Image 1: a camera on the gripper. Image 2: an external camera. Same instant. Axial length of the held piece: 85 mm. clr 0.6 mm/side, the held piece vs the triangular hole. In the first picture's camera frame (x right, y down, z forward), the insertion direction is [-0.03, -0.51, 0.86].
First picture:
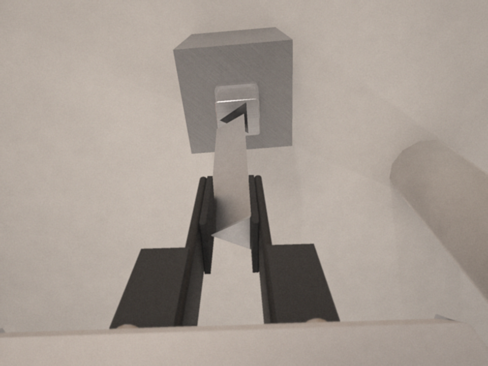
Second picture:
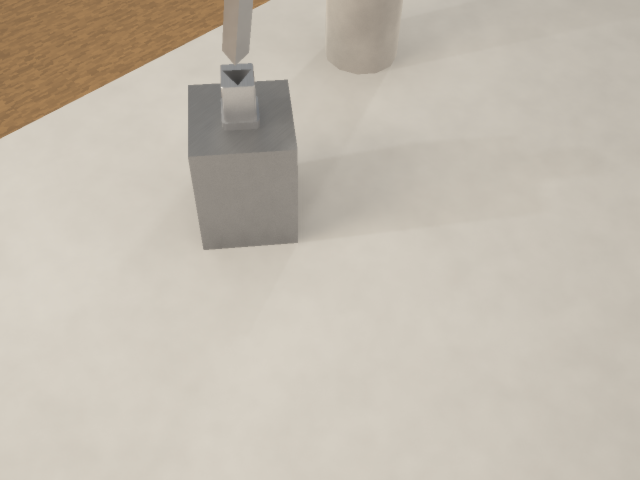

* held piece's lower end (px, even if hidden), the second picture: (235, 56)
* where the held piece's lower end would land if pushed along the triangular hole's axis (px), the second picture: (237, 76)
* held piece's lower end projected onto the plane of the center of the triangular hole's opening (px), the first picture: (234, 118)
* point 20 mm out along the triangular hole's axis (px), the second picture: (235, 51)
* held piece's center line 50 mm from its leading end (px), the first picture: (235, 179)
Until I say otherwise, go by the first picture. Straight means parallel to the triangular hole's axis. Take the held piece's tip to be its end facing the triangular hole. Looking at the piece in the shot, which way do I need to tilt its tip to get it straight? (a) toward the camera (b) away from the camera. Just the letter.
b
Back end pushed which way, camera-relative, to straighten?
Toward the camera.
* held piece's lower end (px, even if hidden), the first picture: (234, 128)
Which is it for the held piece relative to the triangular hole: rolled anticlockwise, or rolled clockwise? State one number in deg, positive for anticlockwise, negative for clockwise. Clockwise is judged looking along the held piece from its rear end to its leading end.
-3
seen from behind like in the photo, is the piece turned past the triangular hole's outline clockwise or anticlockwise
clockwise
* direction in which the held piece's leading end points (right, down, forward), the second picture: [-0.14, 0.64, 0.75]
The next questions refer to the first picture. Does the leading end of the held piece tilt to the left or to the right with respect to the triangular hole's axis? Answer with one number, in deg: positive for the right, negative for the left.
0
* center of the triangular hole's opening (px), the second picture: (237, 75)
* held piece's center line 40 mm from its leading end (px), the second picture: (238, 5)
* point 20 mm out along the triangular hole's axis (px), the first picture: (238, 130)
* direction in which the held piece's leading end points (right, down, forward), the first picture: [-0.03, -0.61, 0.79]
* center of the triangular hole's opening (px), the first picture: (238, 118)
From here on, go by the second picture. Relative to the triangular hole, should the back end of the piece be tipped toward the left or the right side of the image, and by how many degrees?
Toward the left side, 7 degrees
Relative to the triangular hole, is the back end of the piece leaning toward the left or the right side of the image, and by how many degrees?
Toward the right side, 7 degrees
